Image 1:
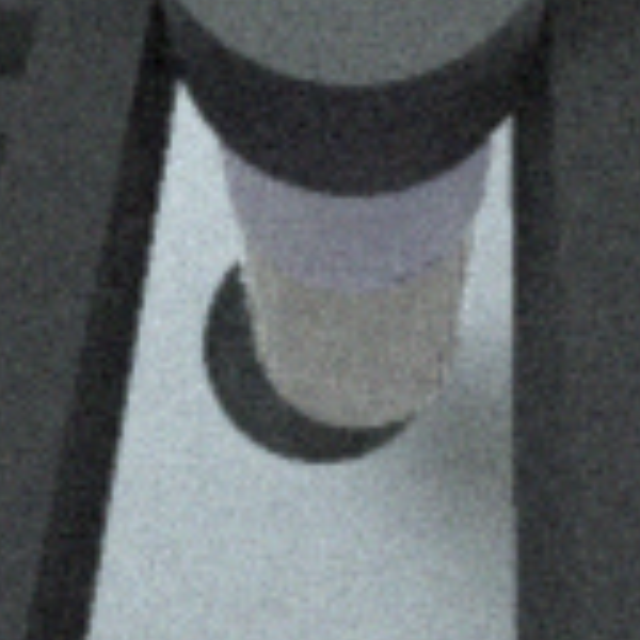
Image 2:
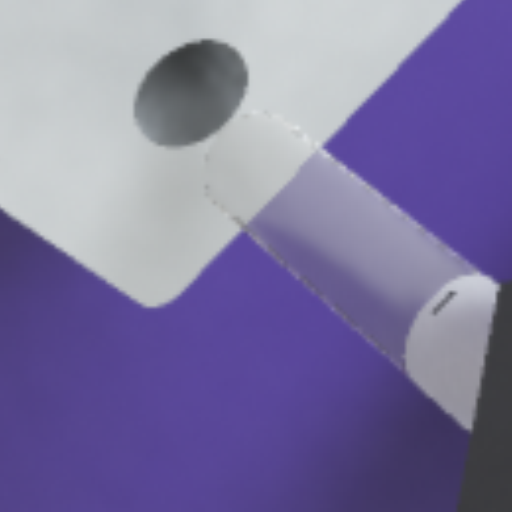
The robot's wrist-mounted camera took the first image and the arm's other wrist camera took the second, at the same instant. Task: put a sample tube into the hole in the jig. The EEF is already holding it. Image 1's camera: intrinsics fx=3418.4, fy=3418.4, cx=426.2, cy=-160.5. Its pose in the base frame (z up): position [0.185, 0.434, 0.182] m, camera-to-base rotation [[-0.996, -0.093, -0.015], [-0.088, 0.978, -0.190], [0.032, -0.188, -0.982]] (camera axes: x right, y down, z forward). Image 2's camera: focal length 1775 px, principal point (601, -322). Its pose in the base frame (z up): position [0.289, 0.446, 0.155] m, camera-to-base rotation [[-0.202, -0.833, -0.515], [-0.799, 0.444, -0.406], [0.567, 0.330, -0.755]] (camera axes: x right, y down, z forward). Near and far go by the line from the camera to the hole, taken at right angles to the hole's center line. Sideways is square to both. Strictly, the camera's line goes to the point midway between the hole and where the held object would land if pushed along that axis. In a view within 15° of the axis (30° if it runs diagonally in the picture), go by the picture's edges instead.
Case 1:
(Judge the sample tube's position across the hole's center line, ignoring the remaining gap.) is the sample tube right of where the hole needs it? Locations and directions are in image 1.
yes
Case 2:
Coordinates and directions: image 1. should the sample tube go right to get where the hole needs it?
no
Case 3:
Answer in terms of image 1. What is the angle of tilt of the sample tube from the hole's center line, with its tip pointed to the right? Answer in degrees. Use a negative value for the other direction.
1
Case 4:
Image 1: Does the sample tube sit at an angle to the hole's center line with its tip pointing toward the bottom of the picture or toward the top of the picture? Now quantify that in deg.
down, 8°
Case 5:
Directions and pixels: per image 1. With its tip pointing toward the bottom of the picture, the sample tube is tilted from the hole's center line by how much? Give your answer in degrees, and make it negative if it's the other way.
8
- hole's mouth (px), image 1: (321, 343)
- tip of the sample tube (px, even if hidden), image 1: (358, 326)
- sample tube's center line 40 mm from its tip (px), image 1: (355, 83)
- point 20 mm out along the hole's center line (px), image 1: (322, 321)
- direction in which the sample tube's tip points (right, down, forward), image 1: [-0.02, 0.32, 0.95]
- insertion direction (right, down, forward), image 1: [-0.03, 0.19, 0.98]
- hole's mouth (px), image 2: (191, 93)
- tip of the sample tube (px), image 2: (243, 156)
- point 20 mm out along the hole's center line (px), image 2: (290, 221)
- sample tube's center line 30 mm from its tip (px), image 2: (458, 334)
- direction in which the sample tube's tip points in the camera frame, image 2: [-0.66, -0.24, 0.71]
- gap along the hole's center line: 9.0 mm
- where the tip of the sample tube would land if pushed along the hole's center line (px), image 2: (202, 103)
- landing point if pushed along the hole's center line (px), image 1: (356, 335)
